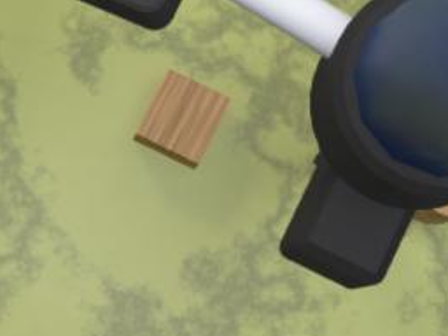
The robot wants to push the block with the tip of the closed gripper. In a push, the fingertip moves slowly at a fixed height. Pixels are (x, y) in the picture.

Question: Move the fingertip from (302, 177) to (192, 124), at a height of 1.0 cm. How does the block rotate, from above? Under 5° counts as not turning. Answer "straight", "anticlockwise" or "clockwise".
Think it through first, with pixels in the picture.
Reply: In the picture, it goes mostly left.
The center of mass is at (181, 119).
The push's line passes through the center of mass.
Pushing left, through the center of mass, slides it with almost no turn.
Answer: straight
